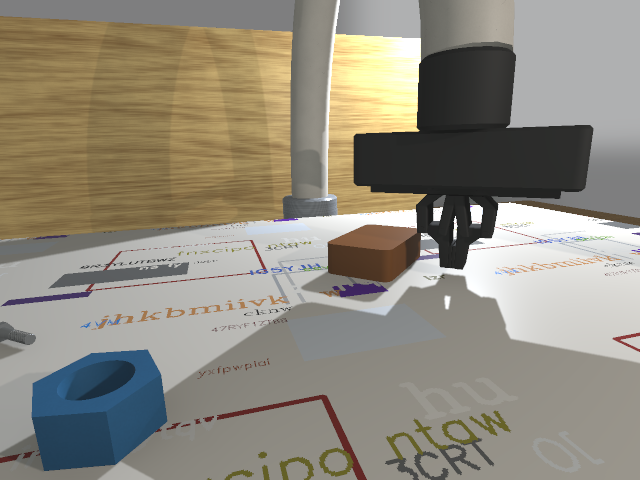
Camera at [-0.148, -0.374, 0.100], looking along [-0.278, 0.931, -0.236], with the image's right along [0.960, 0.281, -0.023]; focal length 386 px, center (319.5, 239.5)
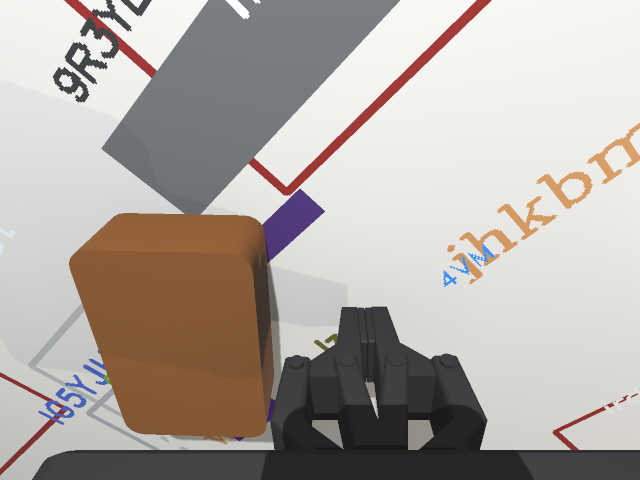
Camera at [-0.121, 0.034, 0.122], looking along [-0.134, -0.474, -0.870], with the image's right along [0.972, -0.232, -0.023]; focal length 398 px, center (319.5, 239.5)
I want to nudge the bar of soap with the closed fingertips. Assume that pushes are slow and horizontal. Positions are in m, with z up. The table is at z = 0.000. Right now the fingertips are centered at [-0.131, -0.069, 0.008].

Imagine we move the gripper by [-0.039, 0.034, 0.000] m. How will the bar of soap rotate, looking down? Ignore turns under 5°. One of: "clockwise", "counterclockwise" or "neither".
counterclockwise
